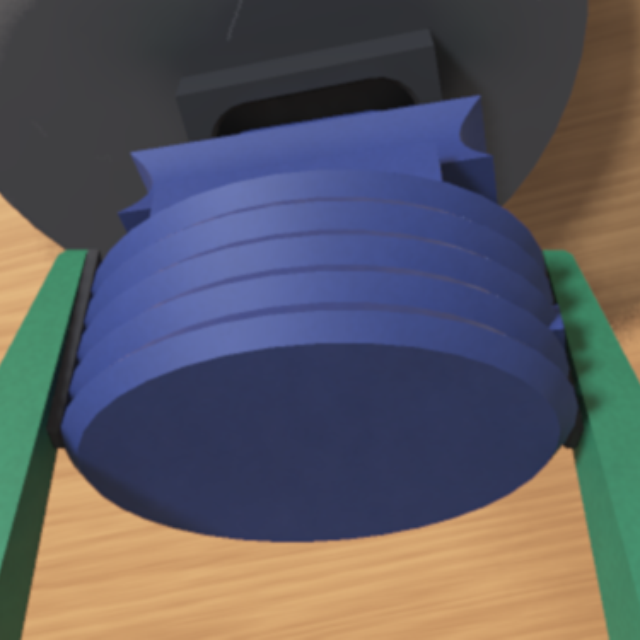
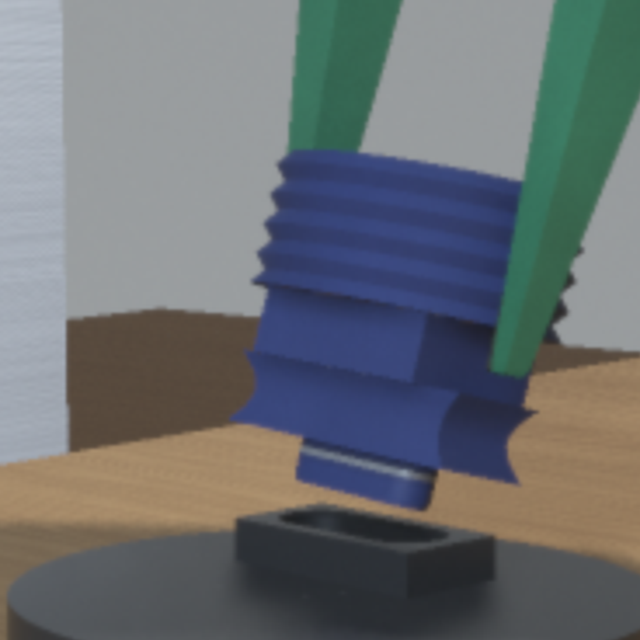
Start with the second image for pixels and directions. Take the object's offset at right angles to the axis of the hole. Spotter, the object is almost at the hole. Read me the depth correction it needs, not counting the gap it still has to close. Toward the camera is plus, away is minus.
-1 mm
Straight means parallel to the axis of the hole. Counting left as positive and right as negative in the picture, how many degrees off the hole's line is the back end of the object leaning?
-12°
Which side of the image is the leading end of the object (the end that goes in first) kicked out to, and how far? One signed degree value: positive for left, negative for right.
12°
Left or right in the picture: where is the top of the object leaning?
Right
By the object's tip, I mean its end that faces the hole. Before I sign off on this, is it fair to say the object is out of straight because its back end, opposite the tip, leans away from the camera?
Yes
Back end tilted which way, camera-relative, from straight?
Away from the camera.
